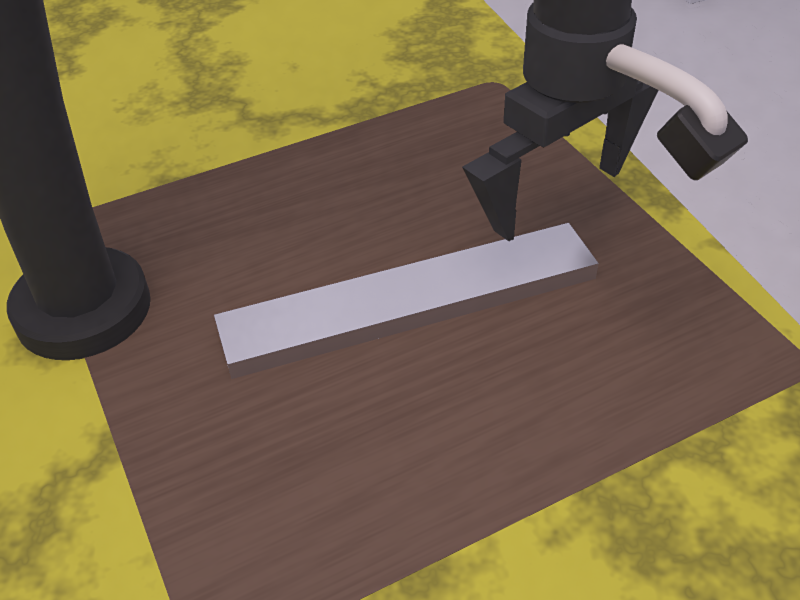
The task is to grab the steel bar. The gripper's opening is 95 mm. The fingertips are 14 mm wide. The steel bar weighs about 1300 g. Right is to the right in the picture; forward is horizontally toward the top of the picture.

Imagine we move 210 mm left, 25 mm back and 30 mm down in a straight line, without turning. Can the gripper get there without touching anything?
Yes
